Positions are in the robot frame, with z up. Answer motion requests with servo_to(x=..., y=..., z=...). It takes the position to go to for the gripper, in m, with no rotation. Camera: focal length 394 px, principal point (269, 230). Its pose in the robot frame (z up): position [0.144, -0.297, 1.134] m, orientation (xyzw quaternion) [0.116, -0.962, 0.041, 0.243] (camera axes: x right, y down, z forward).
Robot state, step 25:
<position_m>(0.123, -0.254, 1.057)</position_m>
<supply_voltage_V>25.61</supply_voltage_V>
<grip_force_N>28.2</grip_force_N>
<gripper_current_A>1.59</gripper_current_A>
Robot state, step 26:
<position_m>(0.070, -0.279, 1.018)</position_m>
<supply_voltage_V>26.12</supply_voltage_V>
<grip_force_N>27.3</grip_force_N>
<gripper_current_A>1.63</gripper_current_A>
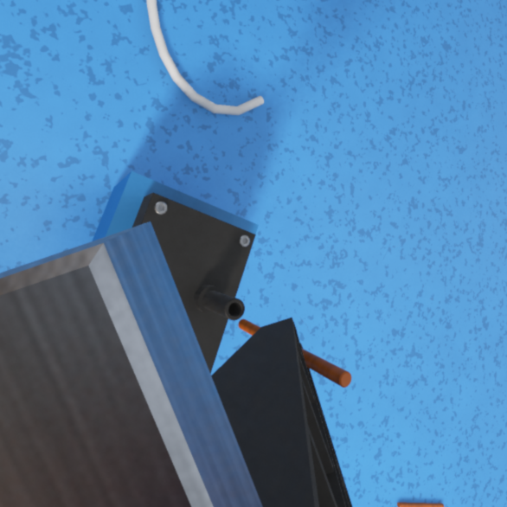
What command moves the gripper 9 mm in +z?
servo_to(x=0.070, y=-0.279, z=1.027)
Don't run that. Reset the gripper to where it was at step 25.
servo_to(x=0.123, y=-0.254, z=1.057)
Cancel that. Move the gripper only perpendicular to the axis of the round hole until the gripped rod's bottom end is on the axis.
servo_to(x=0.073, y=-0.284, z=1.018)
